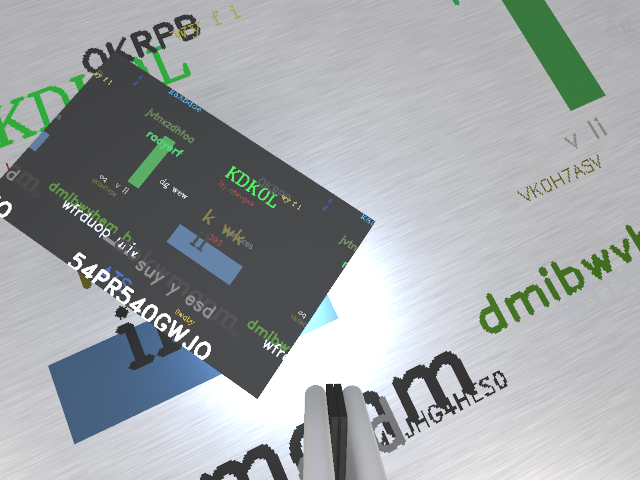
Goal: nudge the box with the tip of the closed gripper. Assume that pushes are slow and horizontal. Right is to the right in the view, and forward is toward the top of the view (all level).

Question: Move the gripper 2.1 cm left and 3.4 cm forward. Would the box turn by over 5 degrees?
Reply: No.
